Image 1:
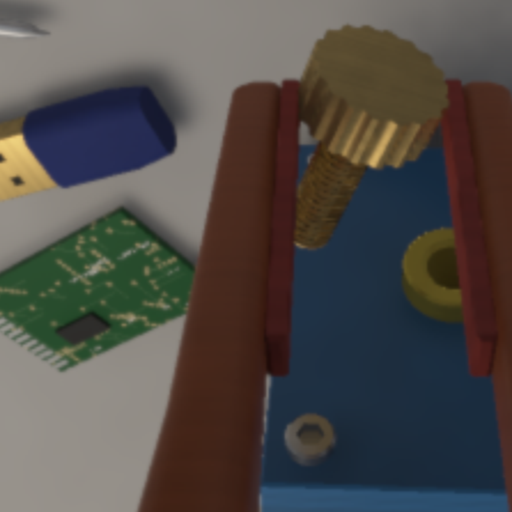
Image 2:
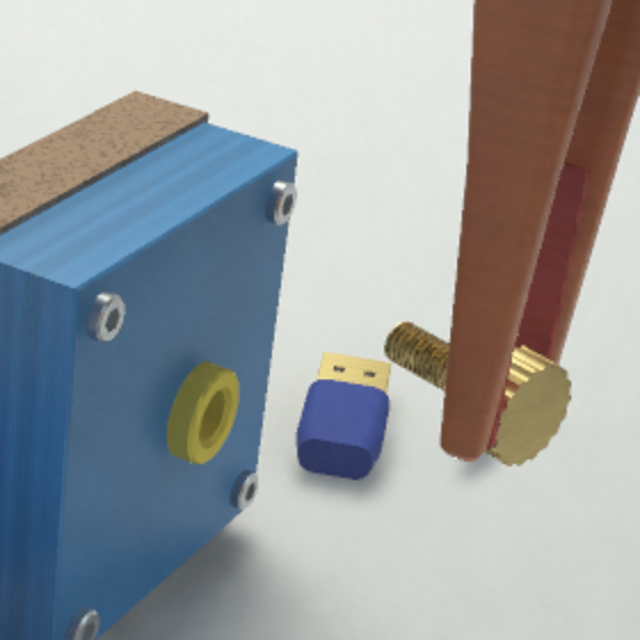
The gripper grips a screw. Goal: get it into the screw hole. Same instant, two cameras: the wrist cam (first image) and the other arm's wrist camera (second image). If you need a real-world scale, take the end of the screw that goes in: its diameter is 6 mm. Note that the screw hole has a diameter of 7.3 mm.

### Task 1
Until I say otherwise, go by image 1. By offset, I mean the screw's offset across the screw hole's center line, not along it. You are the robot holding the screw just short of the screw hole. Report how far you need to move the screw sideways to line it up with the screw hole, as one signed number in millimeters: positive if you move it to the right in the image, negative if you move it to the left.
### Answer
+18 mm
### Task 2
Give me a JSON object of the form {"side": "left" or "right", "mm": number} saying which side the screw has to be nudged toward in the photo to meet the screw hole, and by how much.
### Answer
{"side": "right", "mm": 18}
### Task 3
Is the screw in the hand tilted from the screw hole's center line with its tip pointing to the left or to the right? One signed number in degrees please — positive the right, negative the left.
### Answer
-19
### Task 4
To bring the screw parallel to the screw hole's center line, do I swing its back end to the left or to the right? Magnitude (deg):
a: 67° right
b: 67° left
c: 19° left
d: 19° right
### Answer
c
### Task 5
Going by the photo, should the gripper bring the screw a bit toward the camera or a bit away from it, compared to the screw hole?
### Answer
A bit away from the camera, 11 mm.
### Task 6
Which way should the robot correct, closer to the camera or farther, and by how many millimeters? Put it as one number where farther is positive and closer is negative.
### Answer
+11 mm
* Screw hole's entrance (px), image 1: (454, 264)
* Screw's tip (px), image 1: (306, 229)
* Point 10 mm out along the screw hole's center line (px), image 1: (460, 211)
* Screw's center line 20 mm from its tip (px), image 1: (367, 104)
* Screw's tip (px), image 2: (398, 340)
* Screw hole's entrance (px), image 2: (215, 418)
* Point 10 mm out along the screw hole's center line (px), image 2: (280, 442)
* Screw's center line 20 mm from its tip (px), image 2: (508, 401)
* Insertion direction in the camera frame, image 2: [-0.85, -0.35, 0.39]
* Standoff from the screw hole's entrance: 17 mm
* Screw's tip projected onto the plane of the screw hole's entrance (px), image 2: (289, 303)
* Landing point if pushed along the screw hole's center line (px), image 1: (309, 322)
